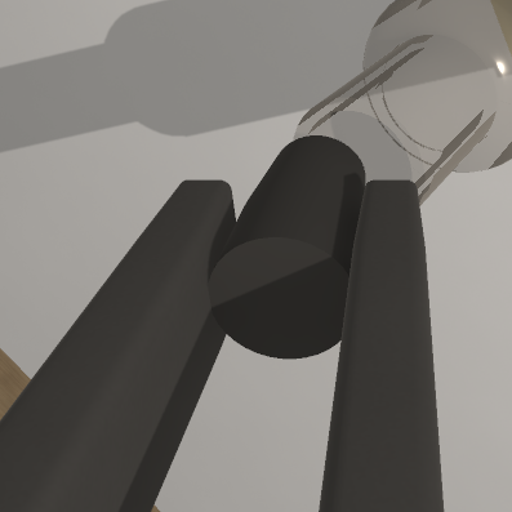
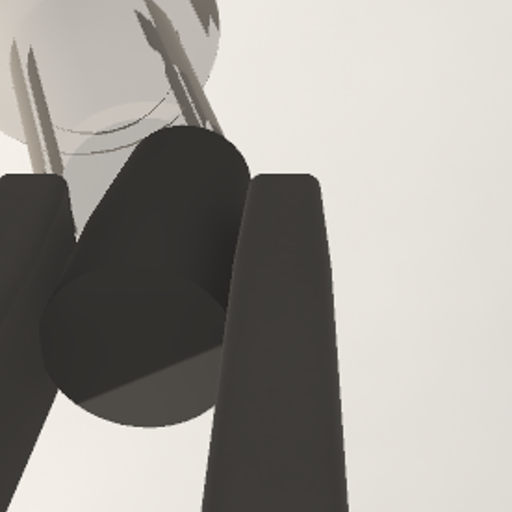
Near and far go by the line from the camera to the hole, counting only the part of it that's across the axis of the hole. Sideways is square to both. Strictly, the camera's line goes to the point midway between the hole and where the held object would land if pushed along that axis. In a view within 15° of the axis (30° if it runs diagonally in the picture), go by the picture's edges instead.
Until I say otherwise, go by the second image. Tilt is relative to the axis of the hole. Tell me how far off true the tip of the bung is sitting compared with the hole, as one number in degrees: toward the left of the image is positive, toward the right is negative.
-18°

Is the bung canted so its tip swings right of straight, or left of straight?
Right

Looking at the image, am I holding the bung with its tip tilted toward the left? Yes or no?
No

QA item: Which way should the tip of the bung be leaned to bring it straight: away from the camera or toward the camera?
The tip should be leaned 8° toward the camera.

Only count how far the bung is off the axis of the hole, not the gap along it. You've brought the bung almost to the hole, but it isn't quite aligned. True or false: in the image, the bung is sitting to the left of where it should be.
False
